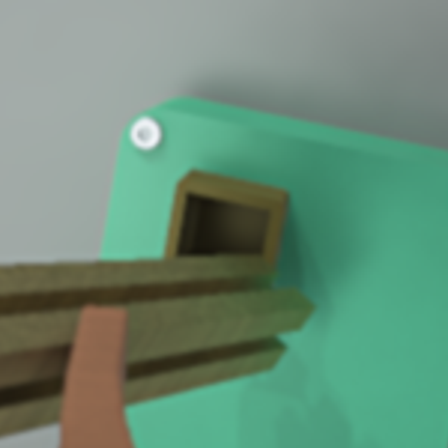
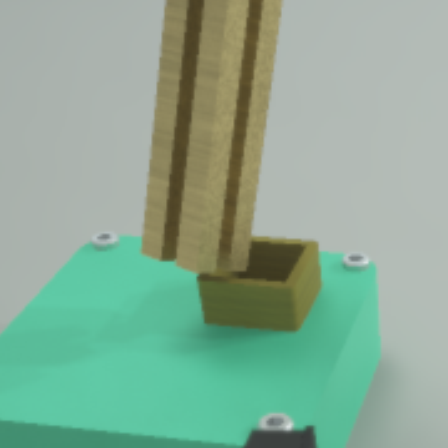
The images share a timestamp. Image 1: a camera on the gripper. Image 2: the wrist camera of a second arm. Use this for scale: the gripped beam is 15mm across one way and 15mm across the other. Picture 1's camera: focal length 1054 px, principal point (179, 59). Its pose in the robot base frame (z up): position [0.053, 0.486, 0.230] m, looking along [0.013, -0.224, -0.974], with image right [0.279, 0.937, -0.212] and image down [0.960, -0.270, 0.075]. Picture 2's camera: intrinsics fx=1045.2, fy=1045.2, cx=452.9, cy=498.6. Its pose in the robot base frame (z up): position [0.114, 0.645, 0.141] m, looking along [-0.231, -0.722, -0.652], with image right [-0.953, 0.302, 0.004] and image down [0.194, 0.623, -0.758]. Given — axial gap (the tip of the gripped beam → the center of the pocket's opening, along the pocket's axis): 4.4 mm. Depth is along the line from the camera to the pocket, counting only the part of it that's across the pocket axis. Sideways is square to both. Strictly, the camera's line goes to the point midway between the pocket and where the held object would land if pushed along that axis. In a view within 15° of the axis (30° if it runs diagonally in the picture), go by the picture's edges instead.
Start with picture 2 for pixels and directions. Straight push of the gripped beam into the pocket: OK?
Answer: No. Swing the gripped beam's tail end 16 degrees left and 16 degrees towards the camera, pivoting on its leading end. Roll it 23 degrees counterclockwise, as seen from its tail end. Shift the gripped beam 0.013 m right and 0.007 m away from the camera. Then push it straight in.
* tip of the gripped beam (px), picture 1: (265, 311)
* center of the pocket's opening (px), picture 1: (220, 242)
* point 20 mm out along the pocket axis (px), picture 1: (200, 270)
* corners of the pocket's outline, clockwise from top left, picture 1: (186, 191), (271, 210), (255, 294), (171, 274)
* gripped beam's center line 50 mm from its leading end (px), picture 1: (115, 333)
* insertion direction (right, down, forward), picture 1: [0.21, -0.08, 0.97]
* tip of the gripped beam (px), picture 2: (194, 262)
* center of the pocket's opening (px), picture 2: (259, 259)
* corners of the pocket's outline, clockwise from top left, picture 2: (233, 239), (307, 245), (285, 282), (208, 275)
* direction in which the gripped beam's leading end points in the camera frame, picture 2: [-0.20, 0.91, 0.35]
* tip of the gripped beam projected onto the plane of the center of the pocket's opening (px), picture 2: (197, 281)
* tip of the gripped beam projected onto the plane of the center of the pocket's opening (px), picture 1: (268, 304)
